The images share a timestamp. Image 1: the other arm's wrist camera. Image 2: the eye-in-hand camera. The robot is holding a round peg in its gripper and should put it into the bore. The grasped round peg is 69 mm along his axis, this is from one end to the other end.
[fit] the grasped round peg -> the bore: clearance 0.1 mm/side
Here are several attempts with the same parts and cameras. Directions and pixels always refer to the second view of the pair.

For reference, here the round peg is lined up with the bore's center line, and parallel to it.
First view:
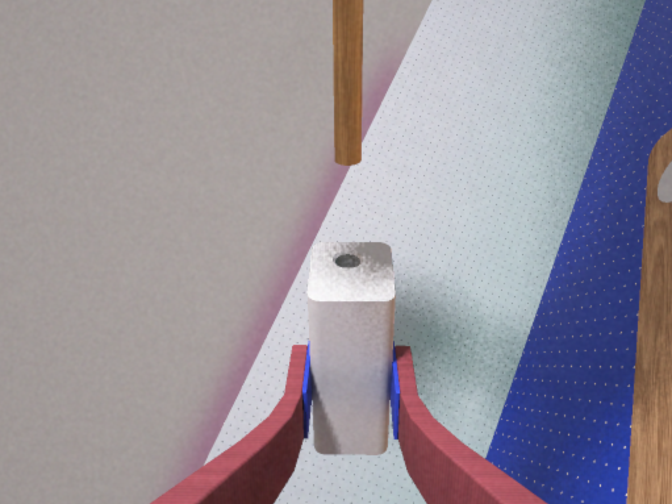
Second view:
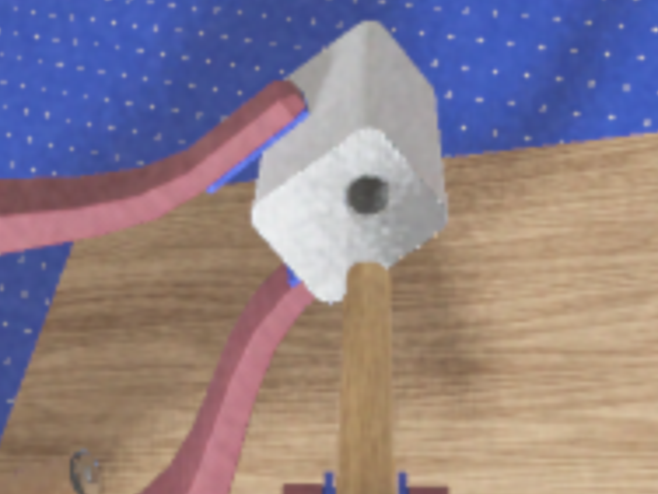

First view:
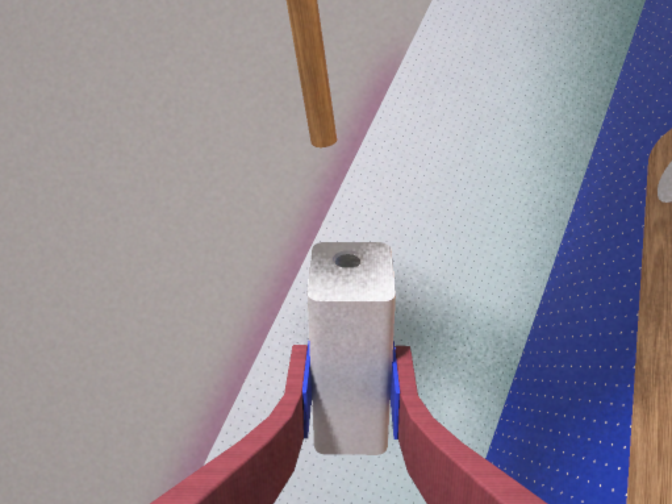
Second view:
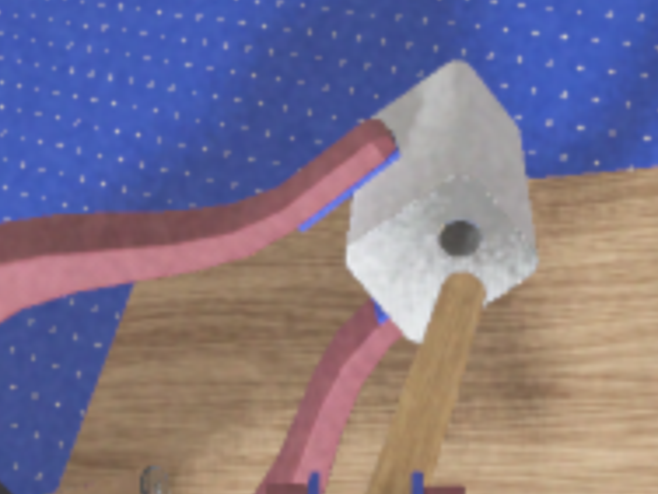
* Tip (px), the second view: [463, 292]

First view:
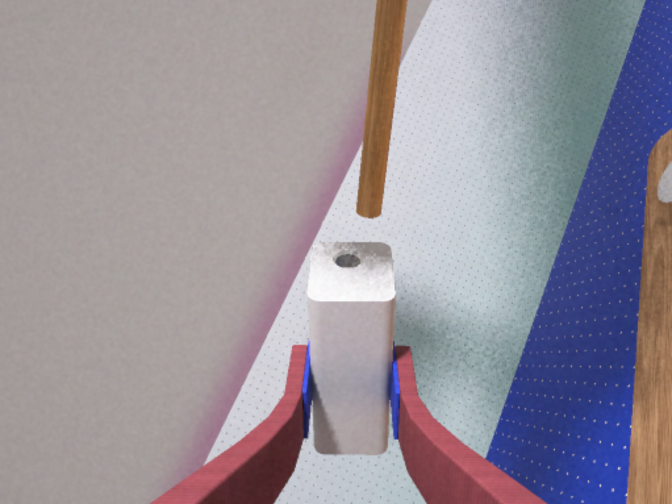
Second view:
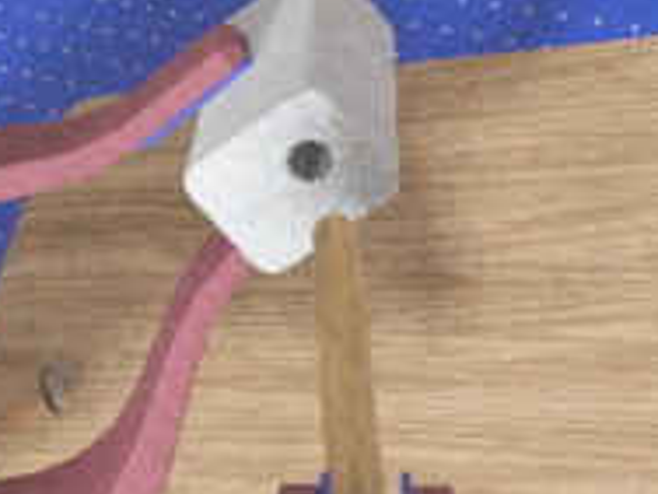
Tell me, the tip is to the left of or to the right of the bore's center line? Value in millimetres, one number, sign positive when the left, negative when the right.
-3.2
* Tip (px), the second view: [334, 234]
